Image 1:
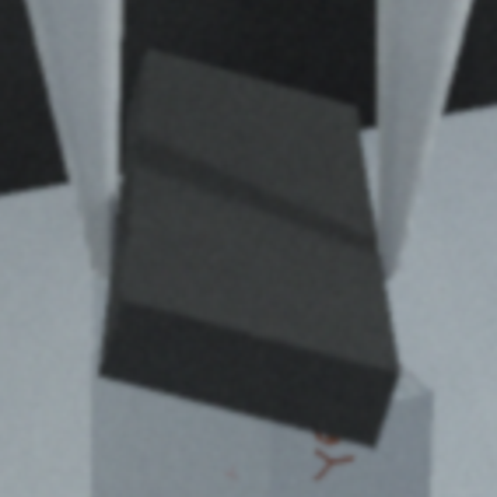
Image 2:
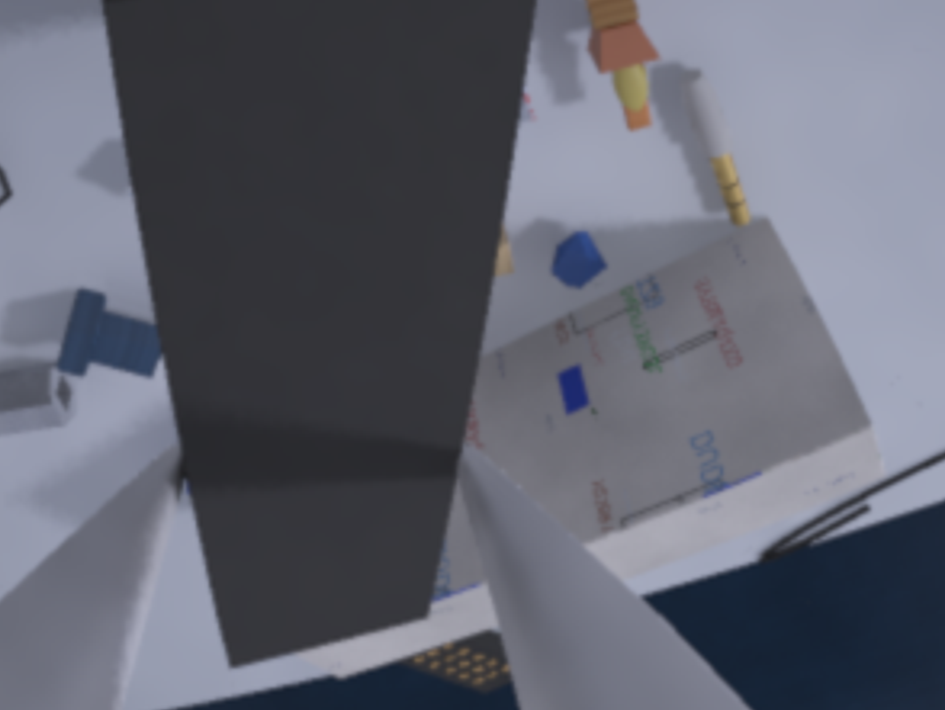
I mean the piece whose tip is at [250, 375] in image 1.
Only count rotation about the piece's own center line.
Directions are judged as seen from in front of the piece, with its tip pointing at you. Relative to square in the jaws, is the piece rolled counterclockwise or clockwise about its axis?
Clockwise
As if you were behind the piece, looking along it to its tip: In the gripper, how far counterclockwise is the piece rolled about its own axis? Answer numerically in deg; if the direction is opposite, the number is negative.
+16
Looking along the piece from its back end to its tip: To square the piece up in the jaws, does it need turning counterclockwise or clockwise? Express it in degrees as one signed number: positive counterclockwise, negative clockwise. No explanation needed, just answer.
-16
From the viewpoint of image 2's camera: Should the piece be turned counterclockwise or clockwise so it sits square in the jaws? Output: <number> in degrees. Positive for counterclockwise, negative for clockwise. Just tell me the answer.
-16
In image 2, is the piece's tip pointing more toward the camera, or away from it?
Away
